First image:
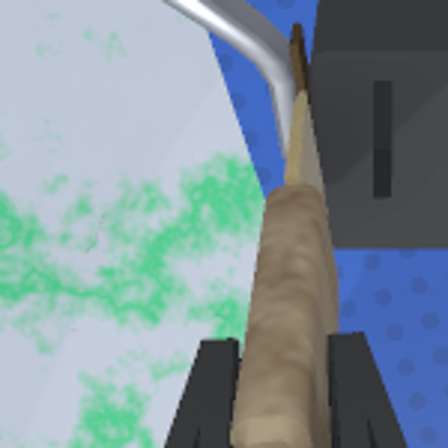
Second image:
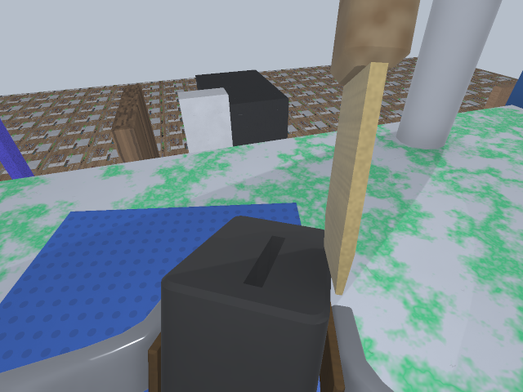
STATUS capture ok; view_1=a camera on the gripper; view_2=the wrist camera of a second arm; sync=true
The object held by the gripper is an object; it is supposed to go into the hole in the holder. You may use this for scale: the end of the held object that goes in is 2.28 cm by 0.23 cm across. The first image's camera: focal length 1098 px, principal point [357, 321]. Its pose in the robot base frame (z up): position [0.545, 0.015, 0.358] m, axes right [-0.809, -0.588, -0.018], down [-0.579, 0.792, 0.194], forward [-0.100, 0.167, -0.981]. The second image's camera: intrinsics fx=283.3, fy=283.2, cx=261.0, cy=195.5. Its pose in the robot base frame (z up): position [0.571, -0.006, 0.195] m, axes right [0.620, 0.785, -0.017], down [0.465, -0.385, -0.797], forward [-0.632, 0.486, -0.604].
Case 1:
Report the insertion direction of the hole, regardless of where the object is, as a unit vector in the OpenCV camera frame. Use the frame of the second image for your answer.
[-0.09, 0.96, 0.25]
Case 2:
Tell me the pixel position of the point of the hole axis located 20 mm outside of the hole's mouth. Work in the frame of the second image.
[277, 164]
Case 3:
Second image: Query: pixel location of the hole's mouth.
[268, 256]
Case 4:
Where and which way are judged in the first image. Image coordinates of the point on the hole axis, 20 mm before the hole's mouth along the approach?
[383, 191]
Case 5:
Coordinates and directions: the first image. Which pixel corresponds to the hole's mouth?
[382, 141]
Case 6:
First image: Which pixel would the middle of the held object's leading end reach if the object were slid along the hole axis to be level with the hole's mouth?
[312, 140]
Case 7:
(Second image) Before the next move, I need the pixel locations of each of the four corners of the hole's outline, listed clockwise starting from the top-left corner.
[272, 235], [285, 238], [262, 287], [243, 283]
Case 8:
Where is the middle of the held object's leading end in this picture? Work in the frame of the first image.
[312, 142]
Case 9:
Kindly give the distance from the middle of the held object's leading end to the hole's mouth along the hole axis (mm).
1
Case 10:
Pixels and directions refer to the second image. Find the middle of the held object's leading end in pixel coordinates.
[331, 266]
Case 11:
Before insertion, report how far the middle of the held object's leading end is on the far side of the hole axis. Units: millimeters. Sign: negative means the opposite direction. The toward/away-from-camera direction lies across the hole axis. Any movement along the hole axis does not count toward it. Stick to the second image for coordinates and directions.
-1
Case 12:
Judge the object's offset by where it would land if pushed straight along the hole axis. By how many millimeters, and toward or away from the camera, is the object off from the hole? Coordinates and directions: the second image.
1 mm toward the camera.
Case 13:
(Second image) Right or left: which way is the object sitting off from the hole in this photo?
right
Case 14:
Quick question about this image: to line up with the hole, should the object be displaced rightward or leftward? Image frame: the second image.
It should be displaced leftward.
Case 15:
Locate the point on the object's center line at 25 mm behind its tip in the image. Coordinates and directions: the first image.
[306, 207]
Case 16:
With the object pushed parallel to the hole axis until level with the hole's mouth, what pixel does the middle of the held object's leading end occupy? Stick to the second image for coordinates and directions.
[330, 269]
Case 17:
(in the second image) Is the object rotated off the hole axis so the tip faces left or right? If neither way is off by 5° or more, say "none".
none
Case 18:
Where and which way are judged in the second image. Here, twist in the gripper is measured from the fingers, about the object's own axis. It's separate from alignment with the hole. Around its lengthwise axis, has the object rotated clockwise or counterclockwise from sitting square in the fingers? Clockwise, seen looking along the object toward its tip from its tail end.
Counterclockwise
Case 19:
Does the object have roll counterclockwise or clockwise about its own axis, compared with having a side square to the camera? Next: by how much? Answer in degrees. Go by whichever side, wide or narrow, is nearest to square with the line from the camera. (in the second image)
11° counterclockwise
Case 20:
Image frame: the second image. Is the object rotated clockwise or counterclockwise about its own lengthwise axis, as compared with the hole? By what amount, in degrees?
8° counterclockwise
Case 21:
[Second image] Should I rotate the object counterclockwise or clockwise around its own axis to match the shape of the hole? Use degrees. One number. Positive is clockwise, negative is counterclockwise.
+8
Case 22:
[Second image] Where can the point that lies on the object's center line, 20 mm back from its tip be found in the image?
[346, 168]
